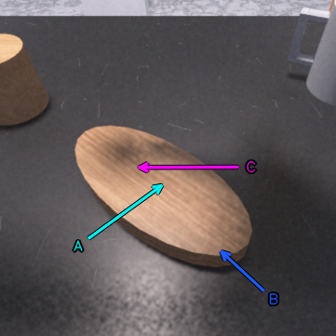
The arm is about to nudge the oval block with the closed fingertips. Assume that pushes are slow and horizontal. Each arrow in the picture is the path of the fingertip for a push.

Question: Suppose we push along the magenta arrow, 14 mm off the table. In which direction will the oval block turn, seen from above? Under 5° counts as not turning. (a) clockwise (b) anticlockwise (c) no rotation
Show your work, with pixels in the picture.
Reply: The push goes from (237, 167) to (139, 167).
In the picture, it goes mostly left.
The center of mass is at (155, 186).
The push's line passes above the center of mass.
Pushing left, above the center of mass, turns it counterclockwise.
Answer: b
